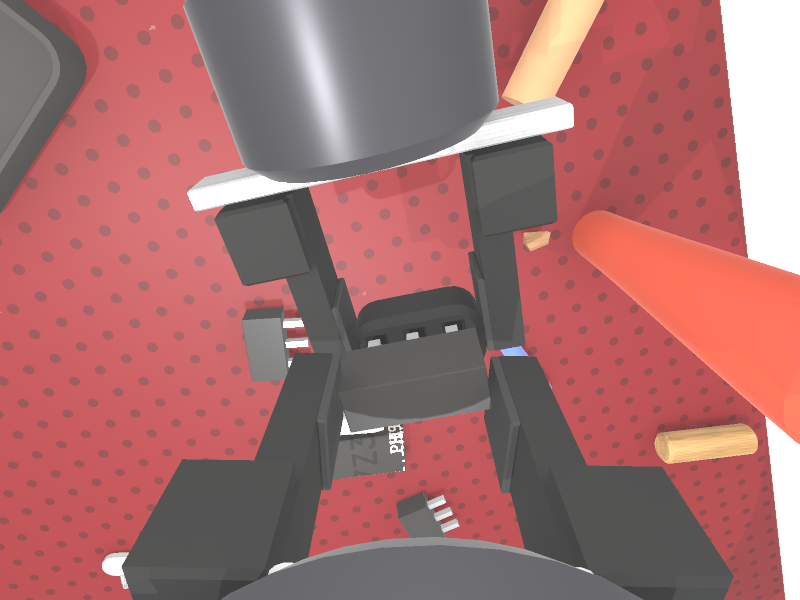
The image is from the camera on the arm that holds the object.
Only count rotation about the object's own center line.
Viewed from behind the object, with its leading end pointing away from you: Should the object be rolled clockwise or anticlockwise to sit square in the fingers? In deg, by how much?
13° clockwise

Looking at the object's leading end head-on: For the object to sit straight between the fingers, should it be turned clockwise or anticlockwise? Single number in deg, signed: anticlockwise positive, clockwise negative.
13

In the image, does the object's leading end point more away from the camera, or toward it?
Away

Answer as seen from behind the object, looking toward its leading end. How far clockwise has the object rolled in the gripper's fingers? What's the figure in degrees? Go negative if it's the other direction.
-13
